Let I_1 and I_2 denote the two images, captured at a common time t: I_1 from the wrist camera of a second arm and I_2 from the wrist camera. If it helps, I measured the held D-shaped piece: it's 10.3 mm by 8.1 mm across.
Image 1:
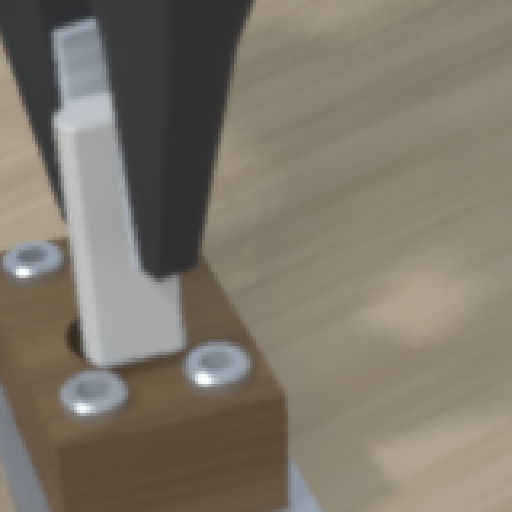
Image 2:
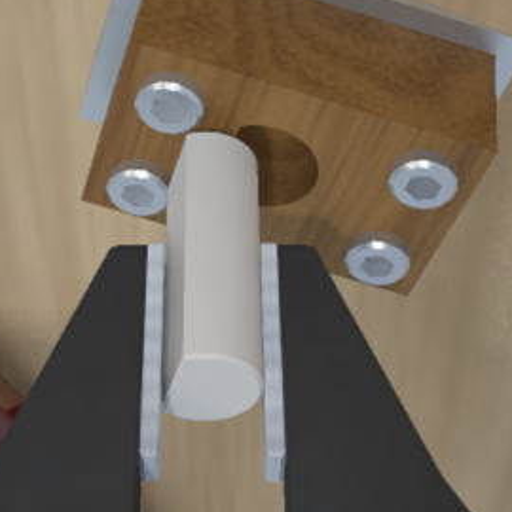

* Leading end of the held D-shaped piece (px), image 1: x=135, y=348
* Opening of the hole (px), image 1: x=120, y=333
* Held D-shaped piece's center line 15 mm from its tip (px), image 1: x=119, y=216
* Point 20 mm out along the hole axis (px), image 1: x=105, y=171
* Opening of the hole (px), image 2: x=261, y=167
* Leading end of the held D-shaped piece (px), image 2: x=205, y=165
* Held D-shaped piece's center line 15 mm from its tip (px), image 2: x=205, y=284
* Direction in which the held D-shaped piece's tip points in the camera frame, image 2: [0.00, -0.71, 0.70]
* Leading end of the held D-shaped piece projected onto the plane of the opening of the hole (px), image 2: x=208, y=152
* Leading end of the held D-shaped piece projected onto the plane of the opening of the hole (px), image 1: x=136, y=362
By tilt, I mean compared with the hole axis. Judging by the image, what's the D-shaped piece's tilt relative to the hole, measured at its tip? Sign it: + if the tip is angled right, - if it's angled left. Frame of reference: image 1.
2°
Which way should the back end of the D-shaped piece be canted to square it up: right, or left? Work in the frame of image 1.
It should be canted right.
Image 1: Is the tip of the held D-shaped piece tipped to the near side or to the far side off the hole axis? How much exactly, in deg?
Near side, 8°
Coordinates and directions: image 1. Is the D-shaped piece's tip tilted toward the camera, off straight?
Yes.
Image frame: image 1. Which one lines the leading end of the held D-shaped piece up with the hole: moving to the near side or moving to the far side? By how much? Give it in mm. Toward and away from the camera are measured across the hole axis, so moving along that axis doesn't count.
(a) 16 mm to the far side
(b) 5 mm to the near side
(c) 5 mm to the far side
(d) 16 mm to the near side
c
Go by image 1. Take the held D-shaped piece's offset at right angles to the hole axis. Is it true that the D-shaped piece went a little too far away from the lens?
No
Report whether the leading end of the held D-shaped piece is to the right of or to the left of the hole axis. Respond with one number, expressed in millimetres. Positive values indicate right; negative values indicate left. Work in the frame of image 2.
-6
